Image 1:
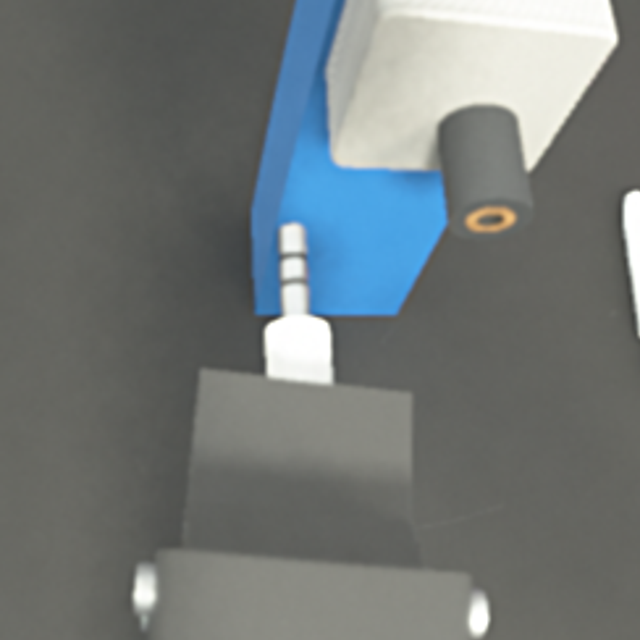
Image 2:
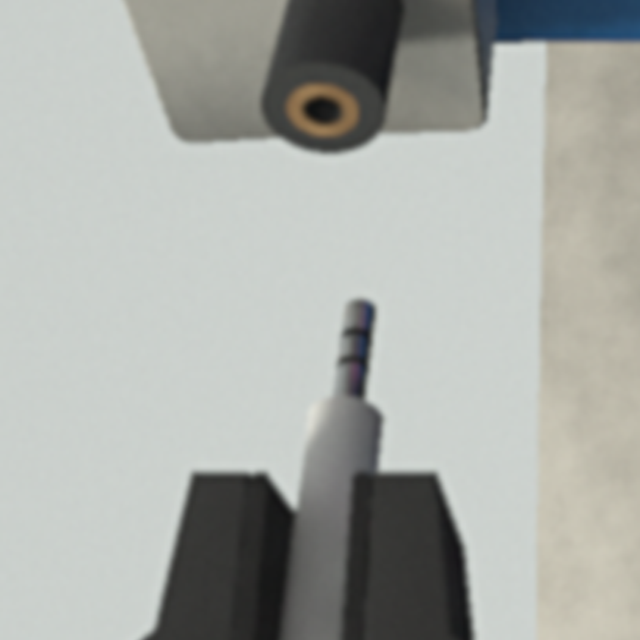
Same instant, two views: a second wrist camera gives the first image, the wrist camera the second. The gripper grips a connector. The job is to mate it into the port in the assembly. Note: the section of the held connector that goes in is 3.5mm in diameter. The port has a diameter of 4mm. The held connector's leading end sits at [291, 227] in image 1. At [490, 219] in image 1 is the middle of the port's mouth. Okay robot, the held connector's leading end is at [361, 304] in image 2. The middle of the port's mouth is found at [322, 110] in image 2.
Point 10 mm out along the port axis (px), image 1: [499, 287]
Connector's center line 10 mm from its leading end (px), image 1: [295, 300]
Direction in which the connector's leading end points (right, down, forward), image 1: [-0.13, -0.94, 0.30]
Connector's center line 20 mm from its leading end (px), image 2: [340, 468]
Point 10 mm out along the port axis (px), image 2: [306, 191]
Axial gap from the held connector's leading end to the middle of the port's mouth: 2.1 mm
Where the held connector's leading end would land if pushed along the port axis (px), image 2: [363, 288]
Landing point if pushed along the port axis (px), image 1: [290, 212]

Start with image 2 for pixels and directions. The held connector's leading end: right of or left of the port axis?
Right

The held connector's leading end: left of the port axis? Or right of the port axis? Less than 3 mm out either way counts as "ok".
Right

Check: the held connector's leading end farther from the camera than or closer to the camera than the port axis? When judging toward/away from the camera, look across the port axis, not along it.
Farther

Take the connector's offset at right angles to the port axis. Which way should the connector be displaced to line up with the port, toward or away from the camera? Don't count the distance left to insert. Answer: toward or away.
toward
